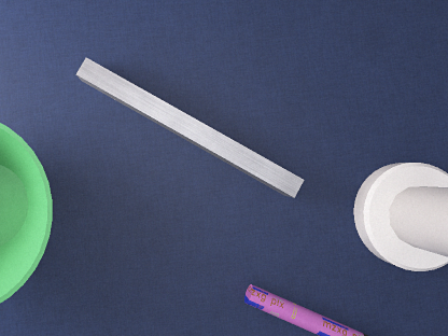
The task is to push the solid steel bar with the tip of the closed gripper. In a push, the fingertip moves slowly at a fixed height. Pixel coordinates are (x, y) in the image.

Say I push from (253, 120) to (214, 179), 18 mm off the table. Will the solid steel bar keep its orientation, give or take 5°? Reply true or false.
false
